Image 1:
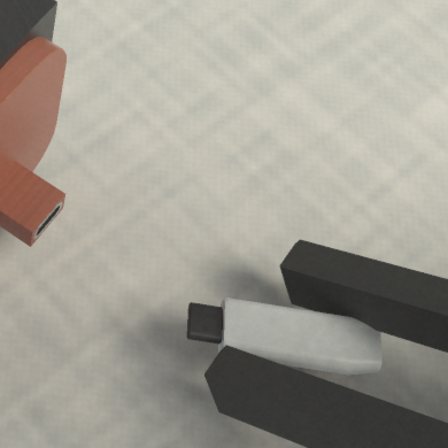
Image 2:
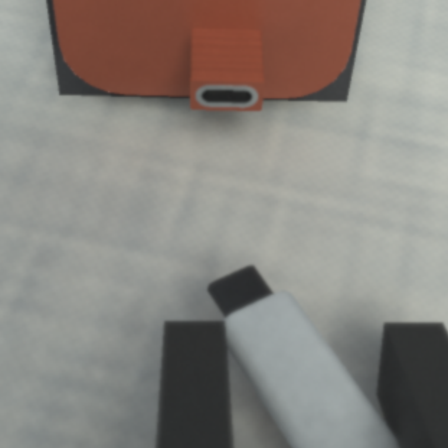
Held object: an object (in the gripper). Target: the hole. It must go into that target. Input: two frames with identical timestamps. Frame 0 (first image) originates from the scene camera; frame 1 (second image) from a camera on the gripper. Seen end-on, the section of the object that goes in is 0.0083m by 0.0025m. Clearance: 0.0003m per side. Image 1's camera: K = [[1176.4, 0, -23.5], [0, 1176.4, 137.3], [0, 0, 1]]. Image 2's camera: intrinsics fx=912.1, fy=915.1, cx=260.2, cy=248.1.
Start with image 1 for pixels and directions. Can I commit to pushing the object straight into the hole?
No. Tilt the object's tail end 25 degrees down in the image and 16 degrees toward the camera, pivoting on its tip. Shift the object 1 mm up in the image and 3 mm toward the camera. Then guide it straight in.
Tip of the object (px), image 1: (188, 320)
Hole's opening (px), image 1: (48, 220)
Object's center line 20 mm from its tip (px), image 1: (283, 335)
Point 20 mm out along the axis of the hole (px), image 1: (125, 271)
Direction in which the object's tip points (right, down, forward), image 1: [-0.99, -0.15, 0.02]
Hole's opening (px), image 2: (226, 96)
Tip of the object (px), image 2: (230, 277)
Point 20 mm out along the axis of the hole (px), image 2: (228, 183)
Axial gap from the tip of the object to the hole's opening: 36 mm
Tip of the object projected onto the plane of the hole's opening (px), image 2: (226, 108)
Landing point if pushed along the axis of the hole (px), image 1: (47, 226)
